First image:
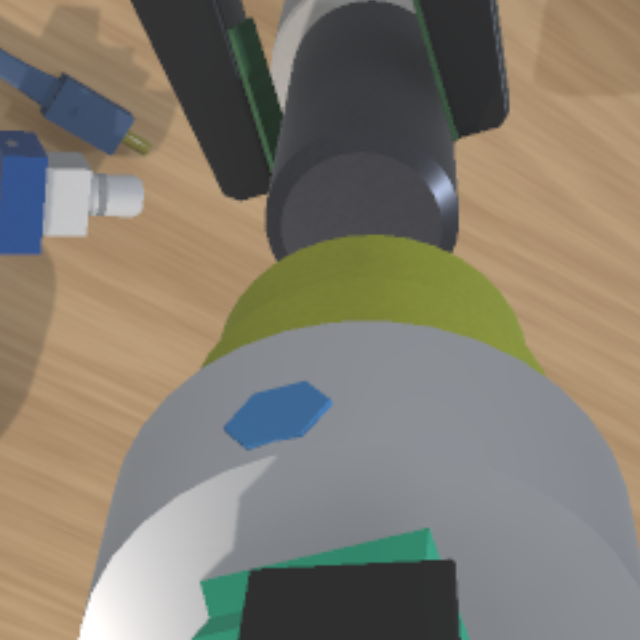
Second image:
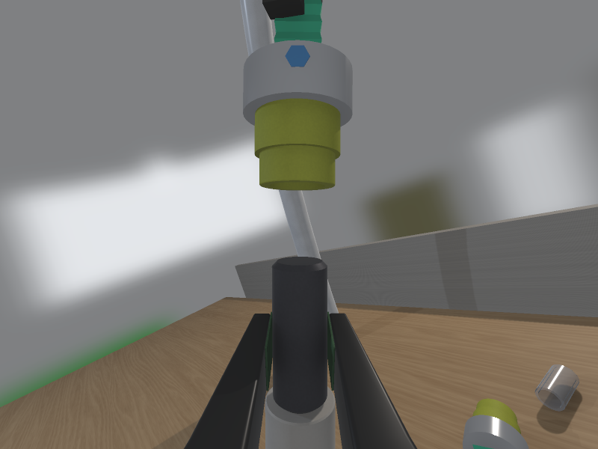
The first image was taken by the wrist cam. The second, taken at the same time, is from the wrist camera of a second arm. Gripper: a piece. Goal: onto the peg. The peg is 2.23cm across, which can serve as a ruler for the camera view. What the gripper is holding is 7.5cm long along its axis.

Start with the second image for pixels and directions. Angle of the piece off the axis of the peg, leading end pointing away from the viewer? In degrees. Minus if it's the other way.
-4

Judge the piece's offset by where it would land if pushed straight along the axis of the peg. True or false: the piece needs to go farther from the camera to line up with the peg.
False

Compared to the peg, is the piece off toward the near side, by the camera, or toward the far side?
Toward the far side, 3.1 mm.

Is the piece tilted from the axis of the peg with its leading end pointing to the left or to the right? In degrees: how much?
Left, 1 degree
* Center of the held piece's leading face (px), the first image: (371, 372)
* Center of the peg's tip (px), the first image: (361, 228)
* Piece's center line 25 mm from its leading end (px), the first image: (369, 523)
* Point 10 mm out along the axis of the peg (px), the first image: (359, 264)
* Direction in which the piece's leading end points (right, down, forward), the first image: [0.06, -0.50, 0.87]
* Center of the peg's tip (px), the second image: (299, 260)
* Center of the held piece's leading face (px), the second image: (297, 186)
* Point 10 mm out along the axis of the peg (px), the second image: (299, 235)
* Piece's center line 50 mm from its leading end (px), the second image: (298, 65)
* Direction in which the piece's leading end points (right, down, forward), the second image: [-0.01, 1.00, -0.02]
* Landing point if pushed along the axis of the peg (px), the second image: (297, 259)
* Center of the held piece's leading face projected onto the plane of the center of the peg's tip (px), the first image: (376, 249)

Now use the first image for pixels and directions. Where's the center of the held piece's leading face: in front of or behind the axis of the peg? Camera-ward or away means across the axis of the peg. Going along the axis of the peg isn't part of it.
Behind
